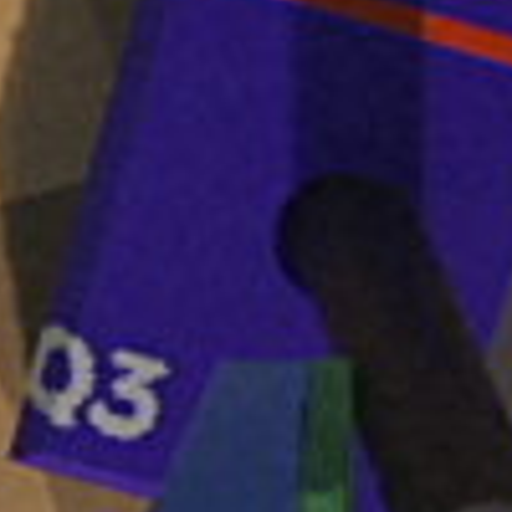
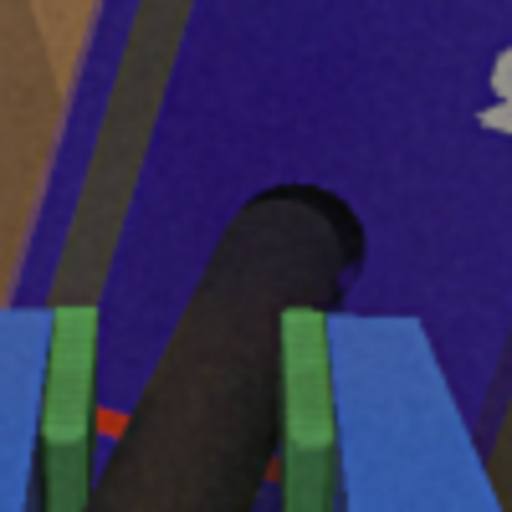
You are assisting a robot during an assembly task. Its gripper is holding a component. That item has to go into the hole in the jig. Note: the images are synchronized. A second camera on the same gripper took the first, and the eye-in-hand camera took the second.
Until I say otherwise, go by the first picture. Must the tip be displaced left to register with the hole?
yes
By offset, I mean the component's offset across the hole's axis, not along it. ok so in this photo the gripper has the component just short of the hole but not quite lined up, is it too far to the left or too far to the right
too far to the right
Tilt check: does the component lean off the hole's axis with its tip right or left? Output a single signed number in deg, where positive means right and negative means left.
-9
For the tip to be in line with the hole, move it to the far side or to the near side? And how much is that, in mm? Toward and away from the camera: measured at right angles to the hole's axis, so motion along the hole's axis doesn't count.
far side, 0.4 mm
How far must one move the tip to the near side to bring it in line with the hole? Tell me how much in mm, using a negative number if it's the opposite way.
-0.4
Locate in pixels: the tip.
x=358, y=238
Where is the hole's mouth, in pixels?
x=342, y=239
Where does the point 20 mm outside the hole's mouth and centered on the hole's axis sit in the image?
x=329, y=363
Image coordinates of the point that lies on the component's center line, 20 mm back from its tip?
x=408, y=365
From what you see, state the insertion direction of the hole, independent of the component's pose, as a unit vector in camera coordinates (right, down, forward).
[0.03, -0.32, 0.95]
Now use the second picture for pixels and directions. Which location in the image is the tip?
x=280, y=259
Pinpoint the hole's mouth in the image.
x=296, y=249
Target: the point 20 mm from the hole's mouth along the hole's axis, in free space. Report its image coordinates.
x=304, y=378
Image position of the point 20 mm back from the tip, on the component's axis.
x=225, y=383
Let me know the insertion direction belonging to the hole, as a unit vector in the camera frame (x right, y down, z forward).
[0.03, -0.32, 0.95]
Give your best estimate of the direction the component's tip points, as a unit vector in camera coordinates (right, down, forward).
[0.18, -0.30, 0.94]
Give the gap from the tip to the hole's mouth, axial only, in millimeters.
0.7 mm
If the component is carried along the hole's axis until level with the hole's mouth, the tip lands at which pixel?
x=279, y=255
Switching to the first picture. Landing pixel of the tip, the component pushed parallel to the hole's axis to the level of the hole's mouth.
x=359, y=234
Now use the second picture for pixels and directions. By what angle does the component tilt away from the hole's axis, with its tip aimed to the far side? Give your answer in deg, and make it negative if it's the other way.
1
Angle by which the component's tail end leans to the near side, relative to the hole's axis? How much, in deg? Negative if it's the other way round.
1
